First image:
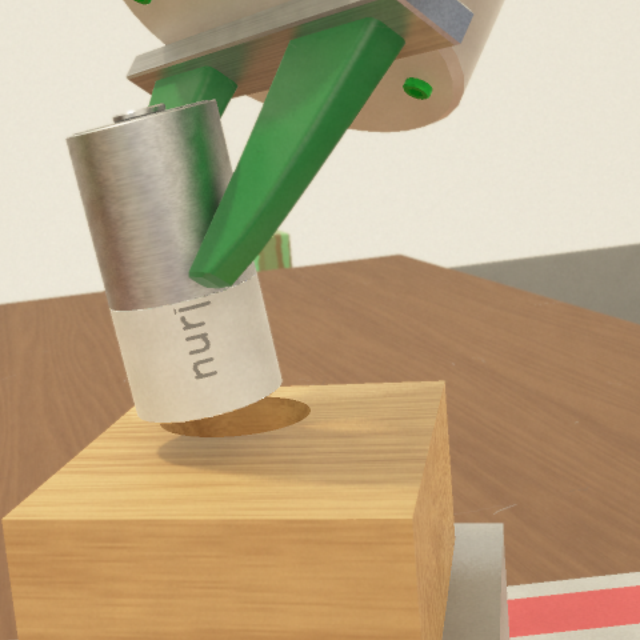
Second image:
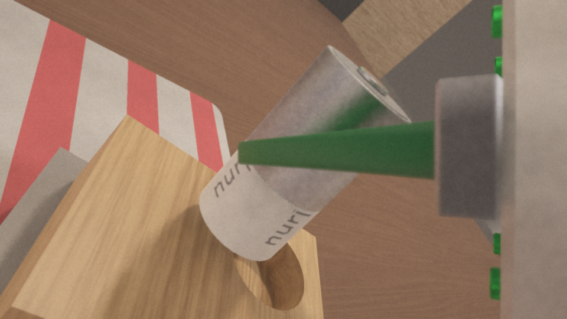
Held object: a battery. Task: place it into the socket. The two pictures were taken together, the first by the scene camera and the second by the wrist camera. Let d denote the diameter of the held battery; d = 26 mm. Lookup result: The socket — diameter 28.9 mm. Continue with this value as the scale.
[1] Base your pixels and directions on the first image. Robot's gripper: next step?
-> Tilt the battery's rear end 8 degrees to the right, pivoting on its tip. Move the battery 4.3 mm to the right and 18.5 mm away from the viewer. Then slide it straight in.
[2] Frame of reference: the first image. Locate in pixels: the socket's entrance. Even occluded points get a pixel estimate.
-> [235, 415]
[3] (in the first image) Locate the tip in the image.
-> [209, 398]
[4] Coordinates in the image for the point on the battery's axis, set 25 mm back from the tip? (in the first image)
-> [175, 261]
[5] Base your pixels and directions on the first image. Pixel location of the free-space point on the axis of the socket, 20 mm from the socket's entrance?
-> [225, 313]
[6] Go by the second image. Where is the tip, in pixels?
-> [239, 221]
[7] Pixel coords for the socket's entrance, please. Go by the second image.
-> [270, 263]
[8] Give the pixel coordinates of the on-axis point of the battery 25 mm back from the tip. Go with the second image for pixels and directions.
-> [298, 158]
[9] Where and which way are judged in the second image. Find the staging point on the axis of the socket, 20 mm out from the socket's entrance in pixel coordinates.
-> [318, 230]
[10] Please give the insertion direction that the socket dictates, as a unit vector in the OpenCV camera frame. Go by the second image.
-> [-0.68, 0.59, 0.44]
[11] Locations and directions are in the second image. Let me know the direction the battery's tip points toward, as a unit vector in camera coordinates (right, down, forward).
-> [-0.64, 0.68, 0.35]
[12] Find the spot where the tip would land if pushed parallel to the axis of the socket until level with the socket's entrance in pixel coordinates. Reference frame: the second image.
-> [220, 236]
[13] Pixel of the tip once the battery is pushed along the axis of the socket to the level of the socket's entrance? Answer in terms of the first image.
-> [214, 444]
